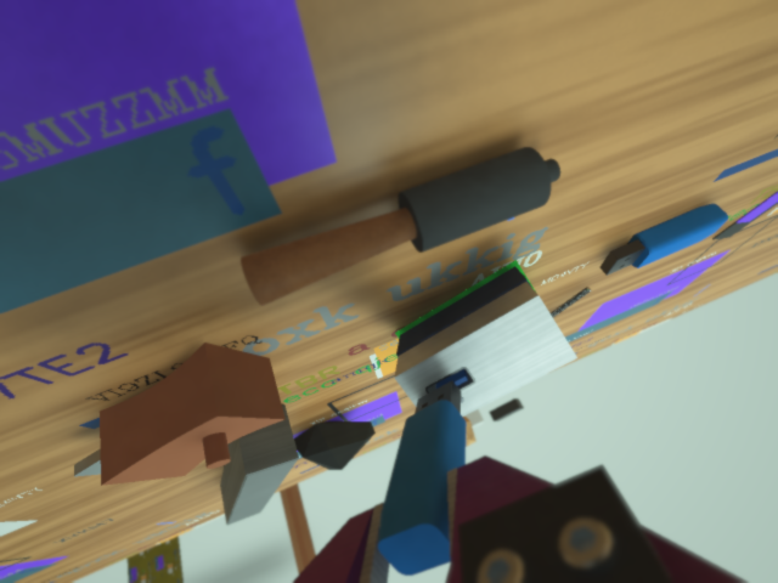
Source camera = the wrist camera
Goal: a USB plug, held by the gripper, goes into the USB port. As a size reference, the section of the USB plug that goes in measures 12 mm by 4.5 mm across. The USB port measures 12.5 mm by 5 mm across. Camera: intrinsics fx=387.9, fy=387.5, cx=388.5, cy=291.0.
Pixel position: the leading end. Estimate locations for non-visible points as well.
(439, 395)
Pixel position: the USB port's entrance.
(450, 385)
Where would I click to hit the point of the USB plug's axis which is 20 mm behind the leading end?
(432, 444)
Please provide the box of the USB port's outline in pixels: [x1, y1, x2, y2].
[426, 367, 474, 402]
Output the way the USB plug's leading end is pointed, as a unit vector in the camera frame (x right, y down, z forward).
[0.20, -0.31, 0.93]
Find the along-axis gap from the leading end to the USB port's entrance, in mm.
1.2
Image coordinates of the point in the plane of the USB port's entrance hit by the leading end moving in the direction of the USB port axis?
(439, 393)
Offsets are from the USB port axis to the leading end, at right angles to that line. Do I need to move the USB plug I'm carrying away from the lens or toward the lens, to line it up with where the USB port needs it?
I need to move it toward the lens.
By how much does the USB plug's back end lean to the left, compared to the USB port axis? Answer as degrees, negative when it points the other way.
+6
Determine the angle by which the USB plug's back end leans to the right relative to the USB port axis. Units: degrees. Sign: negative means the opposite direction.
-6
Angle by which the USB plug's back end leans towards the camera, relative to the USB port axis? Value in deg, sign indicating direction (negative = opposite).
-1
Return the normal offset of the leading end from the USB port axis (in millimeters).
4.0
